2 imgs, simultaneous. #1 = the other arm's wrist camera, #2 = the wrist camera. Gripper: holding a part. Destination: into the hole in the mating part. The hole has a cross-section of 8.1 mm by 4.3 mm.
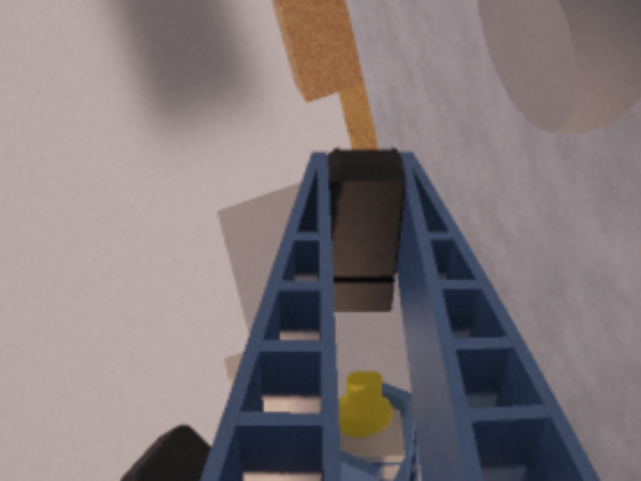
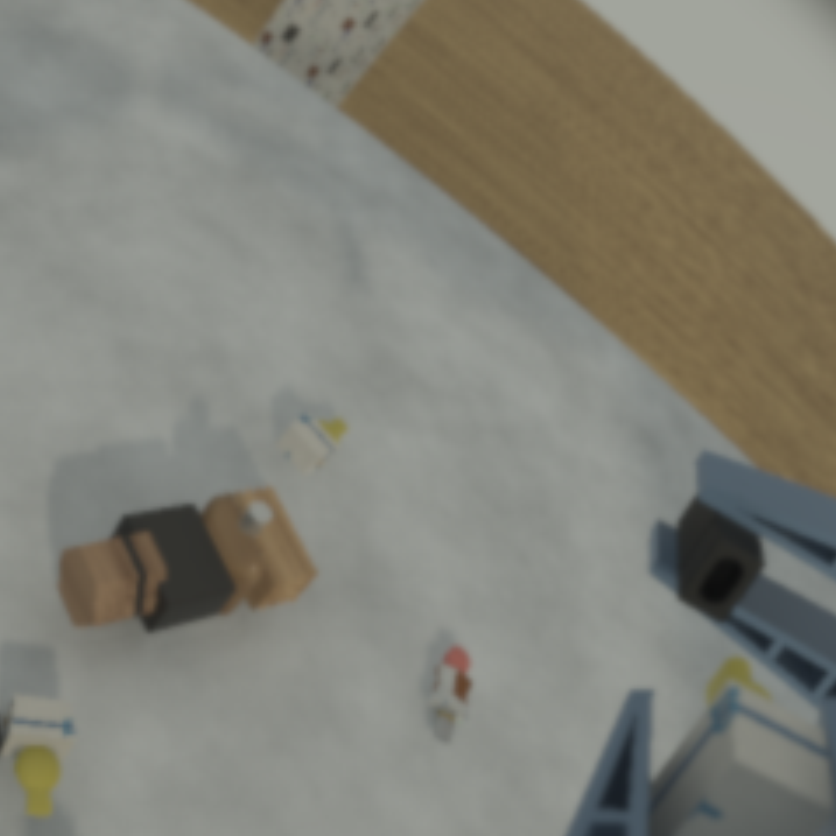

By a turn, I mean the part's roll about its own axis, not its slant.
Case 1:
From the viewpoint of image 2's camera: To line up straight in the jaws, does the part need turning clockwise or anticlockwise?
anticlockwise
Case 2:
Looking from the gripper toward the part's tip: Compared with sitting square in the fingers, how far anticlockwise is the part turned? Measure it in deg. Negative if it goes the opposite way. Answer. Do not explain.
-29
